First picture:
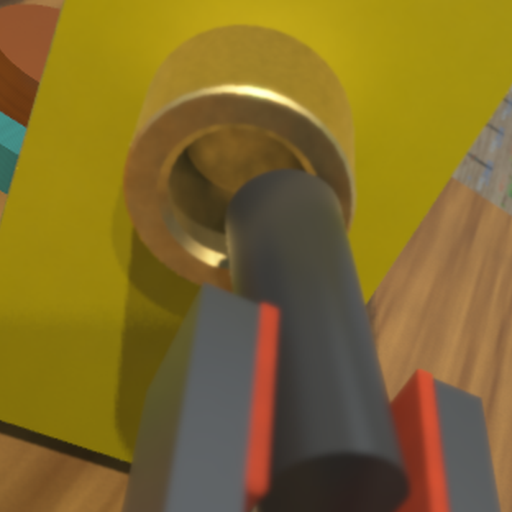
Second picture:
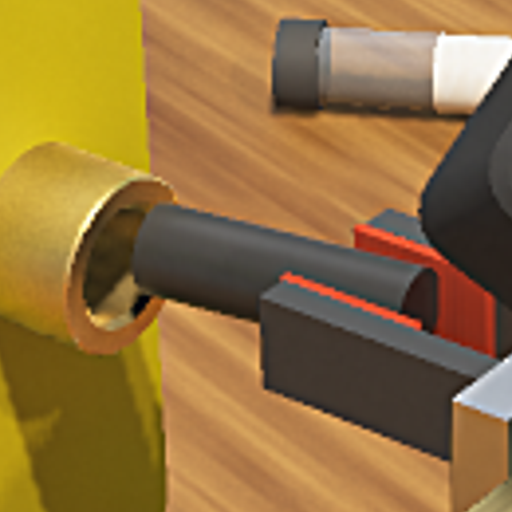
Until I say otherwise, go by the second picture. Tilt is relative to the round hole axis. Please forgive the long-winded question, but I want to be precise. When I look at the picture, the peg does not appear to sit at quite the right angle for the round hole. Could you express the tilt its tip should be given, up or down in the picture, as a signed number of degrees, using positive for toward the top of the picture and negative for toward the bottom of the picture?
+5.7°
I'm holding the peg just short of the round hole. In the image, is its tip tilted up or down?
Down
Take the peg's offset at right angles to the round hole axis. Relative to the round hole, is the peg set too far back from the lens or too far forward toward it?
Too far back from the lens, 3 mm.
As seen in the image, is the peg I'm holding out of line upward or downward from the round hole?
upward
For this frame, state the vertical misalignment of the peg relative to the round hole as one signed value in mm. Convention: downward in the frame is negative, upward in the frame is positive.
+4 mm
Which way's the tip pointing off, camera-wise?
Toward the camera.
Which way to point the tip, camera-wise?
Away from the camera.
